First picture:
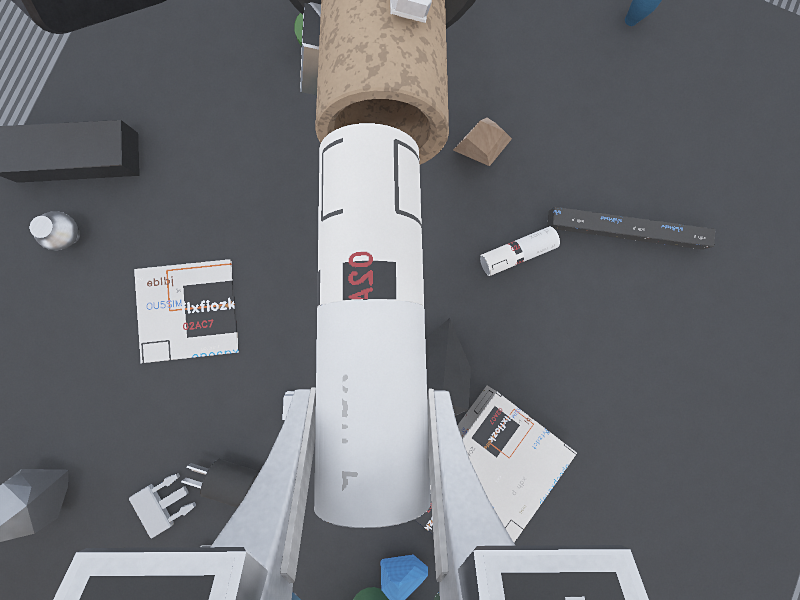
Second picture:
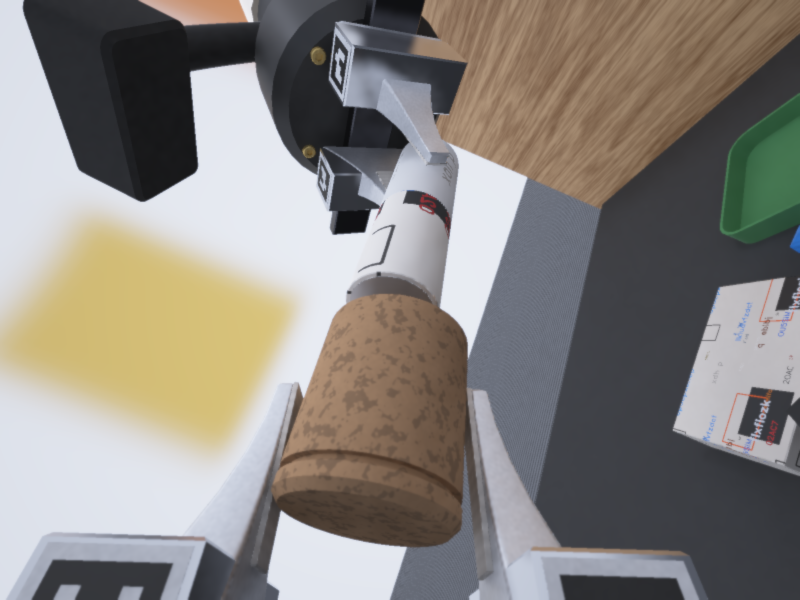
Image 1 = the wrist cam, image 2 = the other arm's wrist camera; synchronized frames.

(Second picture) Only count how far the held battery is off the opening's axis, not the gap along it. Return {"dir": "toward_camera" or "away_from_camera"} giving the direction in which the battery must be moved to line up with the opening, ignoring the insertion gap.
{"dir": "away_from_camera"}

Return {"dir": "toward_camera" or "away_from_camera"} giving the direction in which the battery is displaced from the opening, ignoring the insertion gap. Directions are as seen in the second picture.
{"dir": "toward_camera"}

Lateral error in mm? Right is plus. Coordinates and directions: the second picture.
-3 mm
